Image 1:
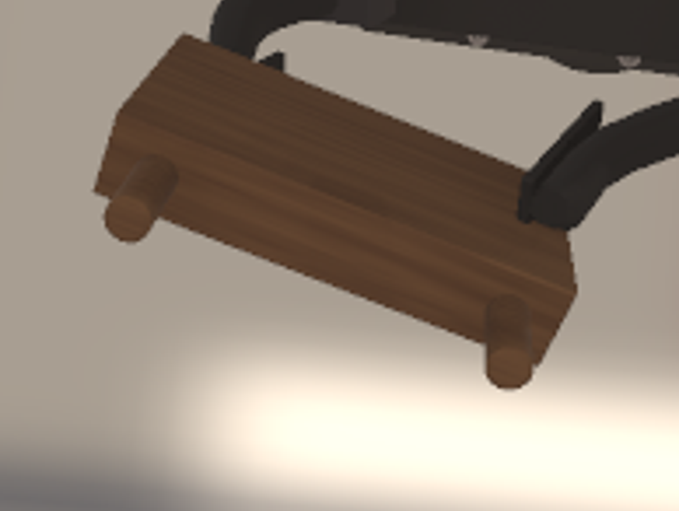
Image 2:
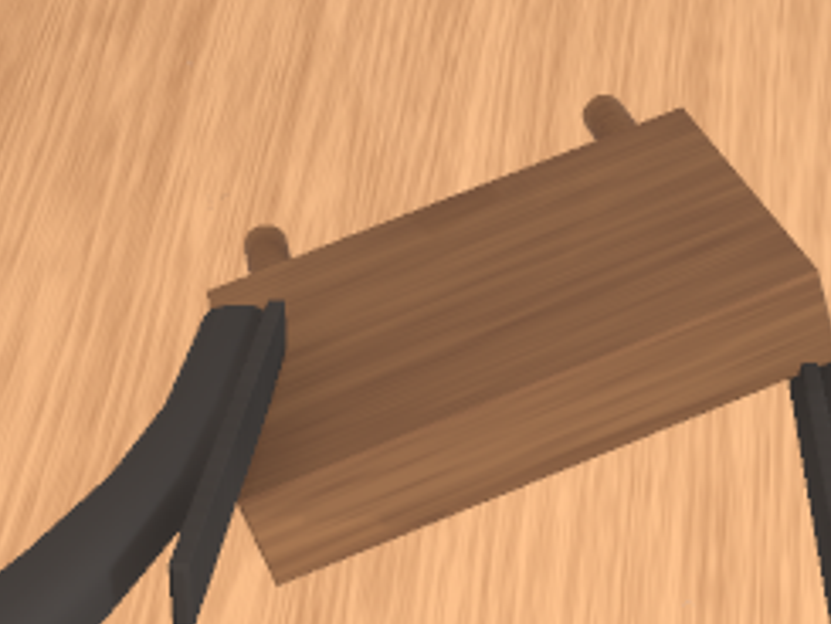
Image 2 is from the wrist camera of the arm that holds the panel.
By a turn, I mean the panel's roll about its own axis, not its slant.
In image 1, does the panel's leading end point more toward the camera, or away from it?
Toward
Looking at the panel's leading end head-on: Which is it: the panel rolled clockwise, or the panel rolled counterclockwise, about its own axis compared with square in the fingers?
Clockwise
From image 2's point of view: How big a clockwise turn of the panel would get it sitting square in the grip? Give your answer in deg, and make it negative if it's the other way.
18
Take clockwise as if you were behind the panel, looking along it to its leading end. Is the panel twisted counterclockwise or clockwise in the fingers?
Counterclockwise
